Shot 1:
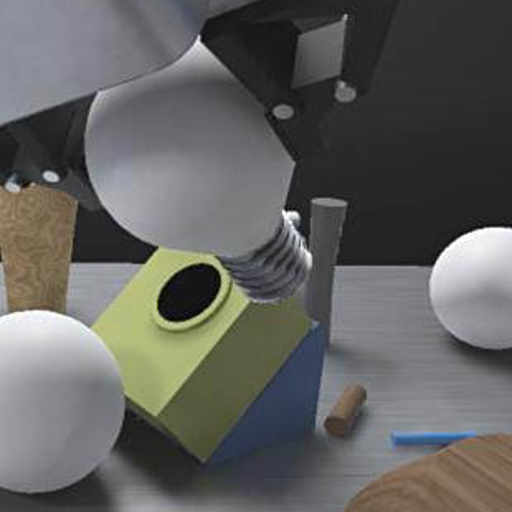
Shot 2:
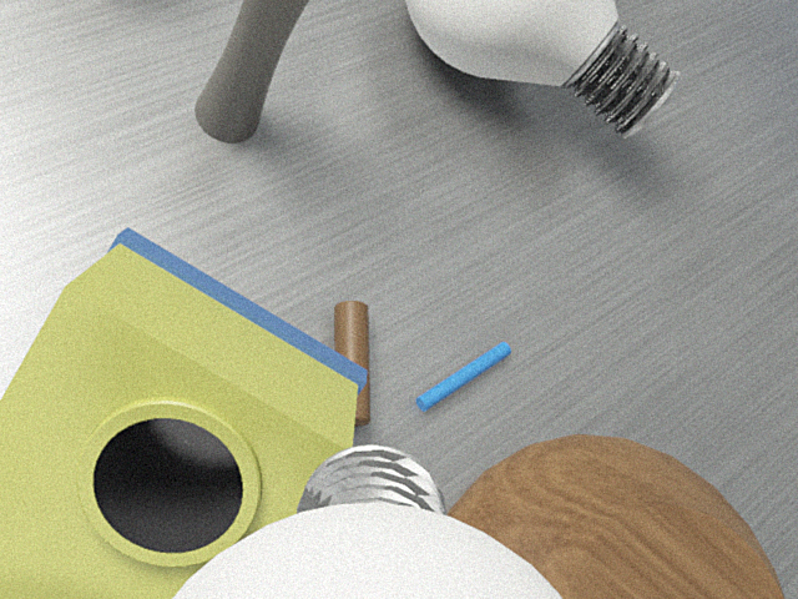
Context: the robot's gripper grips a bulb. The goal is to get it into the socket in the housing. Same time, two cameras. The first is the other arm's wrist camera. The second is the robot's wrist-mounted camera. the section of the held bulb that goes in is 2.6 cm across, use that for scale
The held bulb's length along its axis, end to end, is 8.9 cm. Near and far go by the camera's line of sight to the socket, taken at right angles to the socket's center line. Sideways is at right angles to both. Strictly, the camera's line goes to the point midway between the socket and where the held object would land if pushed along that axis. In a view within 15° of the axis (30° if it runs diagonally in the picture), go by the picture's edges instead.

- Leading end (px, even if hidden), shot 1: [276, 274]
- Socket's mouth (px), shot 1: [188, 292]
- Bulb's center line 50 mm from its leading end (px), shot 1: [206, 170]
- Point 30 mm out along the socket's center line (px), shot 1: [145, 239]
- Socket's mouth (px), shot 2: [168, 487]
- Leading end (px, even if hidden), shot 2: [372, 507]
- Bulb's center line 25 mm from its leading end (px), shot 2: [370, 589]
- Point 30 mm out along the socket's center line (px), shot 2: [121, 582]
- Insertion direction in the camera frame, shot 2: [-0.02, -0.28, 0.96]
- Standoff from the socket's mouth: 3.6 mm
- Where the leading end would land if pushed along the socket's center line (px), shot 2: [372, 498]
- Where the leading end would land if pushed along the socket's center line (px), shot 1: [281, 281]
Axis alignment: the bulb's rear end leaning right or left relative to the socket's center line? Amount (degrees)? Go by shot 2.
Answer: Right, 0.5°
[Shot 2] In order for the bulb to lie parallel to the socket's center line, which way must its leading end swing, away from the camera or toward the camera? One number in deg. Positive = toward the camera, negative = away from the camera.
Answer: -0.2
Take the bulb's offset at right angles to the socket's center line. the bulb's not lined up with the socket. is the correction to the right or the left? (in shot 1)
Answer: to the left
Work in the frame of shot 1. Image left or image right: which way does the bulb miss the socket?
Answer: Image right
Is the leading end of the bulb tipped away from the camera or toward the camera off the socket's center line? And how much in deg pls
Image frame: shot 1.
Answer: Away, 0.6°
